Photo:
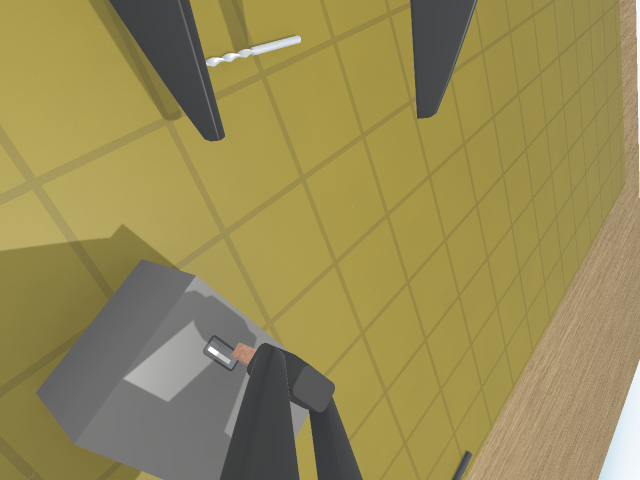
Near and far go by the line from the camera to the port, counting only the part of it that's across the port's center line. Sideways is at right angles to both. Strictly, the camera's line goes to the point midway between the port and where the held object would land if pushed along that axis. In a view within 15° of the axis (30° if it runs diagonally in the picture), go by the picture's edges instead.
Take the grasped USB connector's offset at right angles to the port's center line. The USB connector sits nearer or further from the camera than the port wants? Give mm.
Further, 4.5 mm.
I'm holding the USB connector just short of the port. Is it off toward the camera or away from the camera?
It's off away from the camera.
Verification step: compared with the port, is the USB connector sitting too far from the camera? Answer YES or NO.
YES
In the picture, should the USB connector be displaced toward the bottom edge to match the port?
Yes
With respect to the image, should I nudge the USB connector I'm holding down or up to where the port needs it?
down
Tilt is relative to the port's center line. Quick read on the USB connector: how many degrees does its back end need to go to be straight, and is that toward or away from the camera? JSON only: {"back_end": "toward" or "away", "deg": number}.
{"back_end": "away", "deg": 2}
